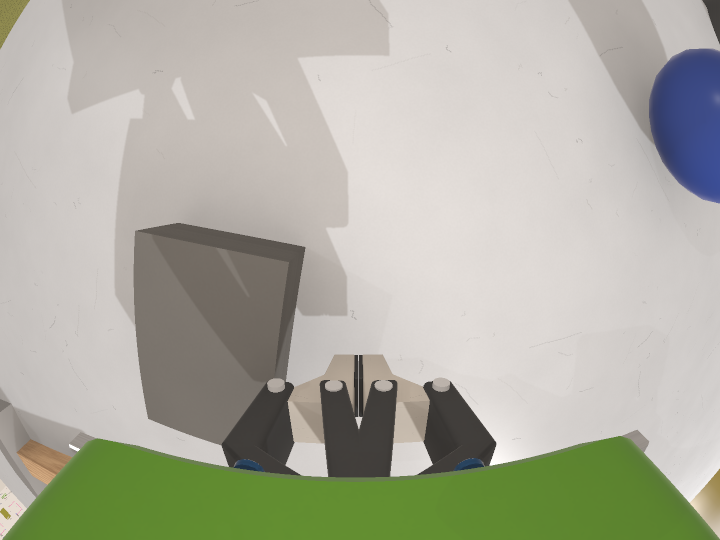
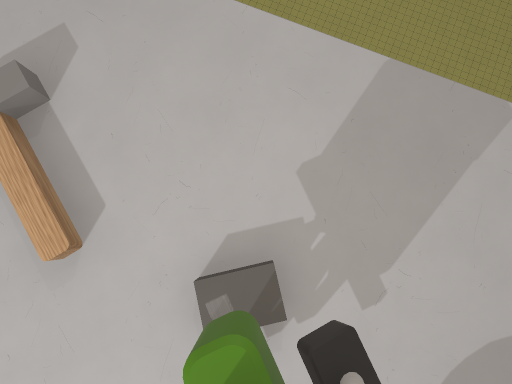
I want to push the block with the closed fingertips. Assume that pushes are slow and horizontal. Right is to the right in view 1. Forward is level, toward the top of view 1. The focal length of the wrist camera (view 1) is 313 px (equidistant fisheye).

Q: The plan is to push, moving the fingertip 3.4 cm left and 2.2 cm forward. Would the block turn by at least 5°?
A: Yes
